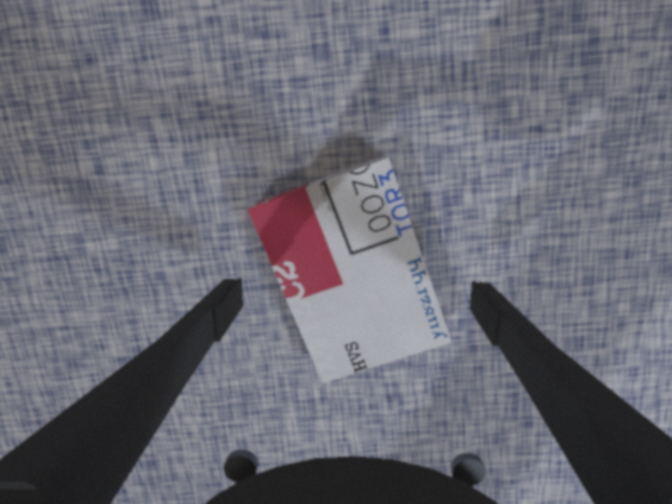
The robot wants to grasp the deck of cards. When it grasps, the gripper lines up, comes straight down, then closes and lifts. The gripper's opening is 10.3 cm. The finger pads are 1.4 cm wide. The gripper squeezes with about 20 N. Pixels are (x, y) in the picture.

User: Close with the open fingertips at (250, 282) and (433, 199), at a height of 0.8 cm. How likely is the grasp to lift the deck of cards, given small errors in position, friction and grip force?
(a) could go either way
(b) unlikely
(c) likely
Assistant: c
